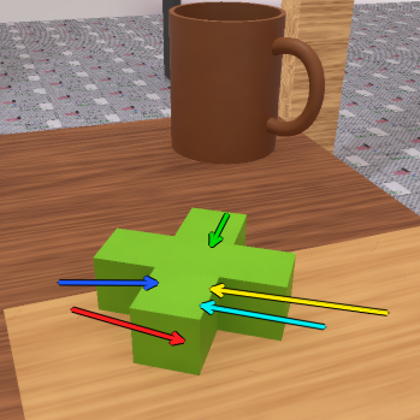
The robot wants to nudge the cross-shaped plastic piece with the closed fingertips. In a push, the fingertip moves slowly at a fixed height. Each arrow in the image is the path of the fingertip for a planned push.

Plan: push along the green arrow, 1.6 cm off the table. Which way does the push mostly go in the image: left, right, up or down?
down

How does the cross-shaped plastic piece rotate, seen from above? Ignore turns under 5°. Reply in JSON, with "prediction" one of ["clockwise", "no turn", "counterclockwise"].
{"prediction": "no turn"}
